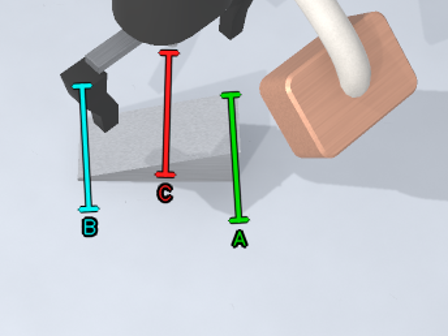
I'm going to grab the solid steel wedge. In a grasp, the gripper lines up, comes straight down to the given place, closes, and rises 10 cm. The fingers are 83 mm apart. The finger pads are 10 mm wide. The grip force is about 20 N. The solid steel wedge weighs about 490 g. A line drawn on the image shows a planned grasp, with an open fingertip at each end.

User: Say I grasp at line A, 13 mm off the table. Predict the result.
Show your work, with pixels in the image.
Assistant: Open fingertips: (238, 220) and (230, 94)
Way in: clear.
The fingers overlap it by 19 mm from their tips.
Width at the pads: 40 mm
Once gripped, the pads press on it head-on.
Weight: about 490 g
Center of mass: (178, 141), 31 mm horizontally from the middle of where it's gripped
The pads can hold that.
Answer: It's held firmly, and lifts cleanly.
